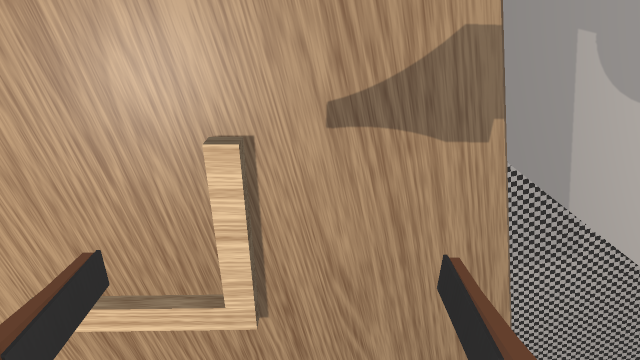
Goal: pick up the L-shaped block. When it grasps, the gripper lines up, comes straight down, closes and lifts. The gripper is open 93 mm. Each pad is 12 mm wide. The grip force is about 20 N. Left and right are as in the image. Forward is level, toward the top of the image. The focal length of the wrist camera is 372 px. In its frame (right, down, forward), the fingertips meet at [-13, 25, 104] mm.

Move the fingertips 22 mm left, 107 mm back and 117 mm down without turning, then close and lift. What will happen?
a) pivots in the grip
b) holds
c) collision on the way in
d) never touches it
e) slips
b

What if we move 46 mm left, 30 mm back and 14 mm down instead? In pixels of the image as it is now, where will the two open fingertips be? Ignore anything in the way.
[12, 314] and [284, 317]

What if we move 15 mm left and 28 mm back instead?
[79, 342] and [380, 344]

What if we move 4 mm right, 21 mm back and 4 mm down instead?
[140, 313] and [438, 316]

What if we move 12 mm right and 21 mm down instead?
[175, 226] and [455, 230]

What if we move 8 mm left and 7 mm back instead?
[81, 287] and [407, 290]

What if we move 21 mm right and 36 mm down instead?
[213, 205] and [465, 209]

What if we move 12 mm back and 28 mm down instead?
[153, 244] and [411, 248]
